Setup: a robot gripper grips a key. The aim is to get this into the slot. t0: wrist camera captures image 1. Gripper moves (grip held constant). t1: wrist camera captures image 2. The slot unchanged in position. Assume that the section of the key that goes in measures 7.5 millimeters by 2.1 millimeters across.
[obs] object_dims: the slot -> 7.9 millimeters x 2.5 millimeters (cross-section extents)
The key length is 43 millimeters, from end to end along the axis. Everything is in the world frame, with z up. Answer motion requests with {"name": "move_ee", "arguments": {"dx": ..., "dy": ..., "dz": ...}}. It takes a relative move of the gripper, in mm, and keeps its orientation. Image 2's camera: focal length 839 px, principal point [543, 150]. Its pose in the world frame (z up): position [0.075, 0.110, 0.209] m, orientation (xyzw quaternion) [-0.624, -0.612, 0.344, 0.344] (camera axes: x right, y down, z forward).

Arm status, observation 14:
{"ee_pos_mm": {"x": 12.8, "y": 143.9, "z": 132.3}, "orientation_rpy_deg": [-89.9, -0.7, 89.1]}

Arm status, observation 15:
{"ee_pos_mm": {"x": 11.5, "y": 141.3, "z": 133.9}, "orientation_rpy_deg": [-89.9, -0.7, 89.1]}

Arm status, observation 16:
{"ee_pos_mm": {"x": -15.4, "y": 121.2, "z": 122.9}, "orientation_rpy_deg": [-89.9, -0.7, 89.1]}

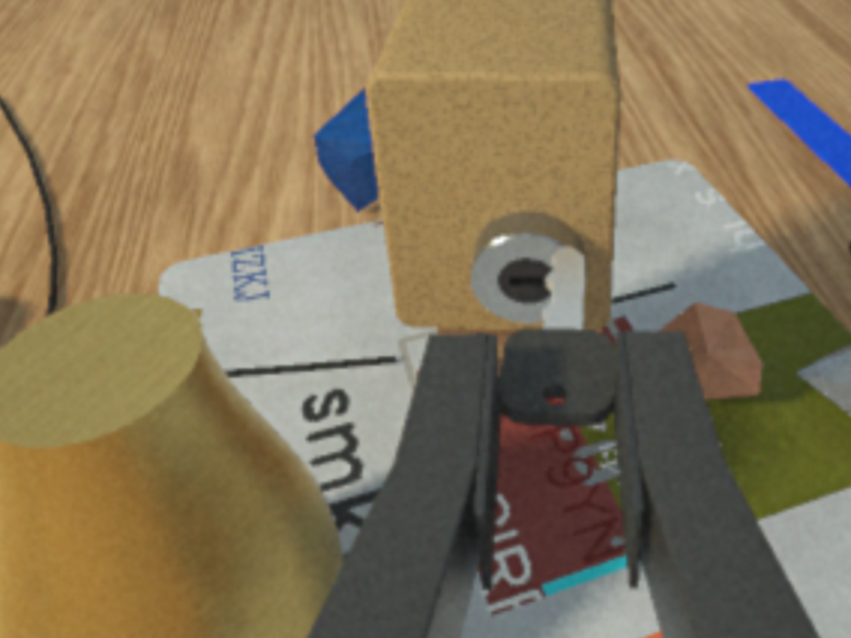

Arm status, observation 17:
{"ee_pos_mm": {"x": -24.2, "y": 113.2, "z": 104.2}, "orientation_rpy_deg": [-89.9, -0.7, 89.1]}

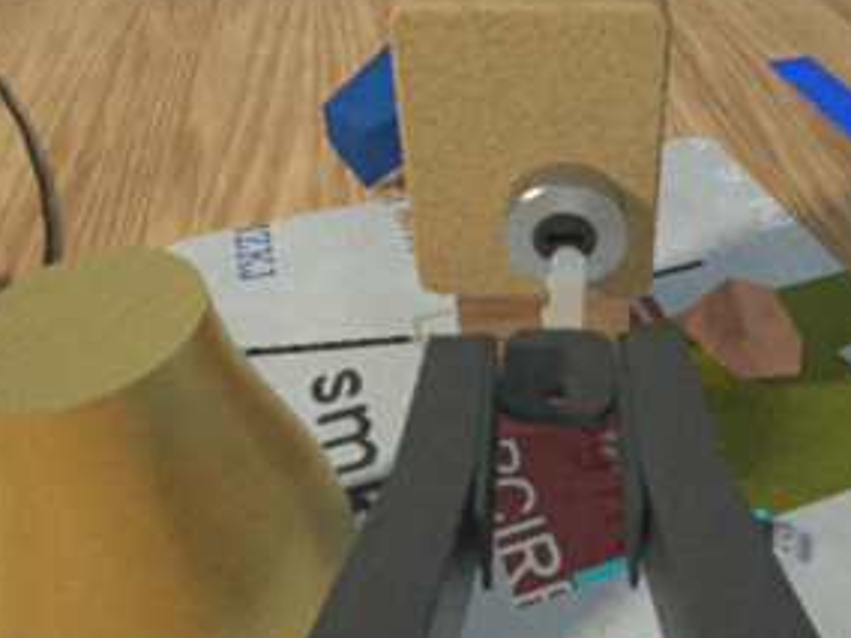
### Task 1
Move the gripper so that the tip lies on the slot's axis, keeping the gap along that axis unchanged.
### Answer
{"name": "move_ee", "arguments": {"dx": 0.0, "dy": -0.5, "dz": 0.4}}
